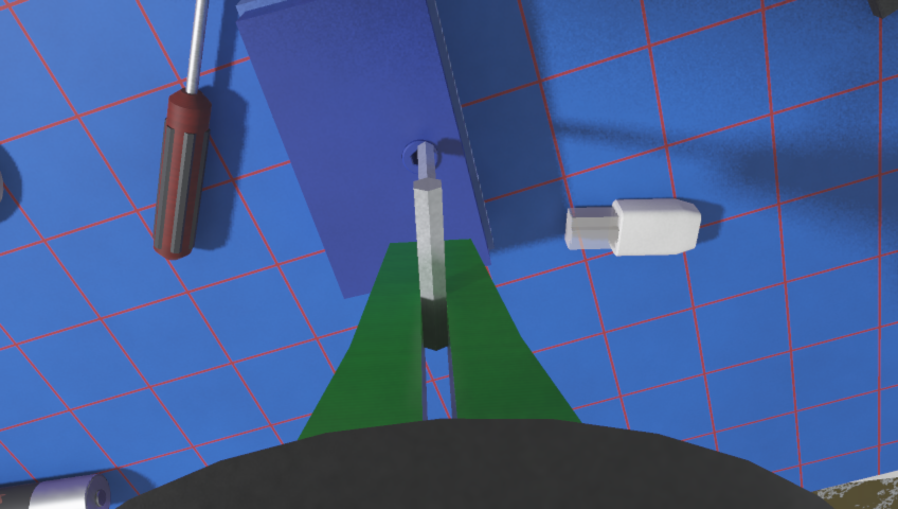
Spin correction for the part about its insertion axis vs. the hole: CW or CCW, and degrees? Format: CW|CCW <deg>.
CCW 11.8

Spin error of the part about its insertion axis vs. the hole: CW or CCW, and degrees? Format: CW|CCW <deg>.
CW 11.8

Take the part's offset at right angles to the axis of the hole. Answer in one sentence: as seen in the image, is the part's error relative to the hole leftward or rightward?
Its error is rightward.

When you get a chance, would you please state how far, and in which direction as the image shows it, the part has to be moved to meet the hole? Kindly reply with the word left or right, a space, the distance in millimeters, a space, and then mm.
left 1 mm

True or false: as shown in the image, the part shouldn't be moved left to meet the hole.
False

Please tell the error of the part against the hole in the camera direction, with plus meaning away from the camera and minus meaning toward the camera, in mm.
-4 mm

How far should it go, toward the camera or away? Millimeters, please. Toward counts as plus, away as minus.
-4 mm

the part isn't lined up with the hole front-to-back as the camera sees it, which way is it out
forward, toward the camera
